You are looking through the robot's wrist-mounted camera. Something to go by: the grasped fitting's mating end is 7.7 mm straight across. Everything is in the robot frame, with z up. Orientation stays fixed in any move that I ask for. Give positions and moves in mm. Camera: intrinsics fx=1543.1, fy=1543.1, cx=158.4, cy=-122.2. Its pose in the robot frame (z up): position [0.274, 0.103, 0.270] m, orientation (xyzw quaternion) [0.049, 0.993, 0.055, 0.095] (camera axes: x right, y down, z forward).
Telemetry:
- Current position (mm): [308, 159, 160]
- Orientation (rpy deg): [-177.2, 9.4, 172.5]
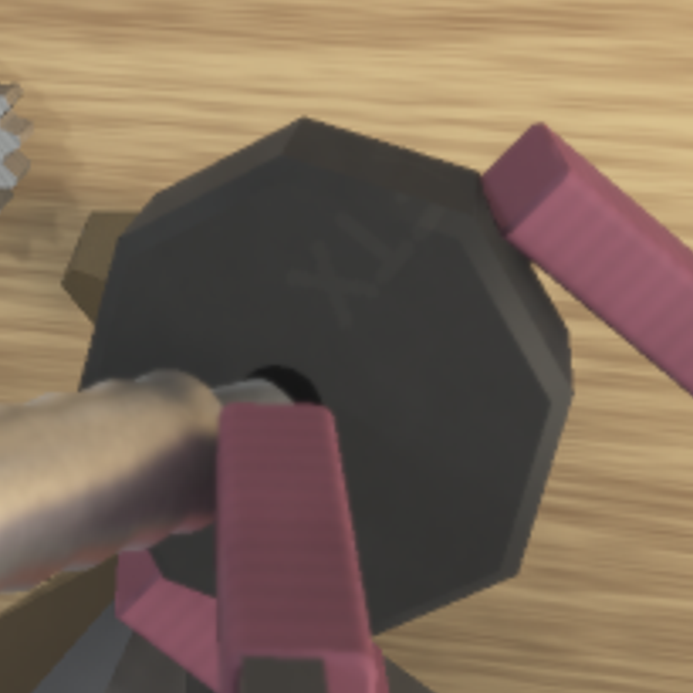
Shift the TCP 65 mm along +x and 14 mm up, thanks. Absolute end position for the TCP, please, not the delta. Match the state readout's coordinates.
[373, 159, 174]
